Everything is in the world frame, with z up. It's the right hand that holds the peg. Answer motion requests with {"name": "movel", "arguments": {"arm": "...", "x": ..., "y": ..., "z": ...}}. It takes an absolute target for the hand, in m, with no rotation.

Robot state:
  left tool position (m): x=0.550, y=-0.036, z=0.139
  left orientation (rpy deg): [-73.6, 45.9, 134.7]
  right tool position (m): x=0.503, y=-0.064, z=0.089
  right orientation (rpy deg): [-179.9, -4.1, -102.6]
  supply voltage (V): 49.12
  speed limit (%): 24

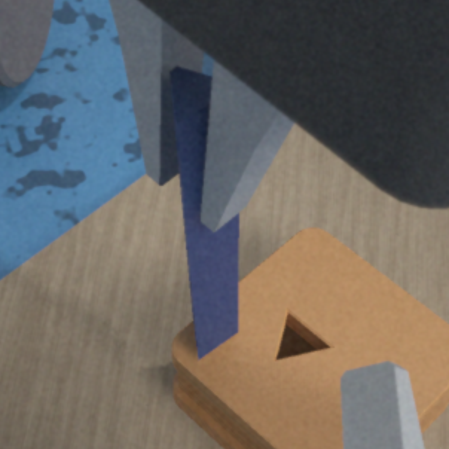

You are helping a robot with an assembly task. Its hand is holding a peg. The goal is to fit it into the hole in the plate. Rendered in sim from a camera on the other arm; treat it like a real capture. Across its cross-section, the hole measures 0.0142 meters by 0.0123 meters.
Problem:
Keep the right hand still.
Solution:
{"name": "movel", "arguments": {"arm": "right", "x": 0.503, "y": -0.064, "z": 0.089}}

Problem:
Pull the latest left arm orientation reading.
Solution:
[-73.6, 45.9, 134.7]
